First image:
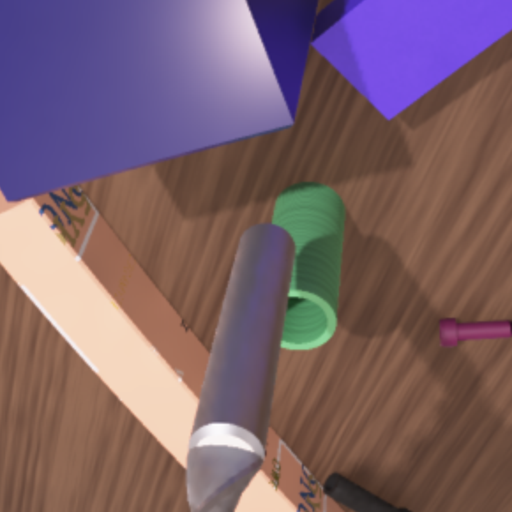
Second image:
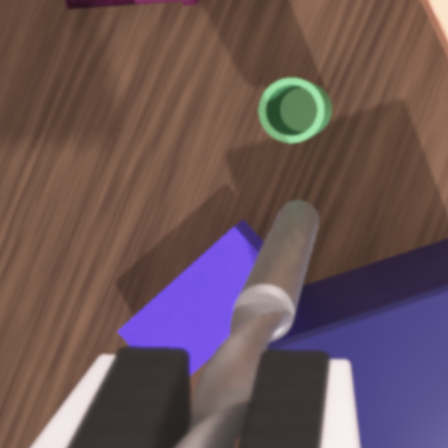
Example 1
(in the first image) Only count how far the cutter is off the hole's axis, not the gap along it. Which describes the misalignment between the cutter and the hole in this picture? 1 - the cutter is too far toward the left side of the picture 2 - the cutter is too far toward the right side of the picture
1

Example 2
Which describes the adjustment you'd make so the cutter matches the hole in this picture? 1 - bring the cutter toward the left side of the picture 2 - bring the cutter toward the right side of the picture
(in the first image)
2

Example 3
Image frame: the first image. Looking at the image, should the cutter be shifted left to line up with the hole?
No

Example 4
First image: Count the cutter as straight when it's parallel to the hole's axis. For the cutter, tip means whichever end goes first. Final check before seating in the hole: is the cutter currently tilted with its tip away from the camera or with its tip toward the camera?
It is tilted with its tip 8° away from the camera.

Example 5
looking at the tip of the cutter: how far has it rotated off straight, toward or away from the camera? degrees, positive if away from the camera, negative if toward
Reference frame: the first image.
+8°

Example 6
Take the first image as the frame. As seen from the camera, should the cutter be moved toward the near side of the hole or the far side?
far
